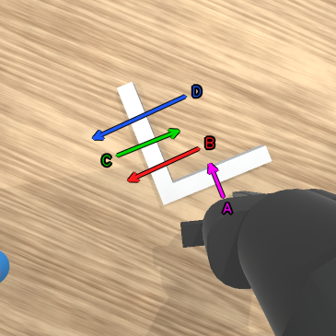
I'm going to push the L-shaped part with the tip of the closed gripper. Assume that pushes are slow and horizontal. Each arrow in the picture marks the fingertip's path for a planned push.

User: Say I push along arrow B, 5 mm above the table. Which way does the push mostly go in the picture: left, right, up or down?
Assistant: left

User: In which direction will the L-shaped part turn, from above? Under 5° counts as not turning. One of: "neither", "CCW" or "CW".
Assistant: neither
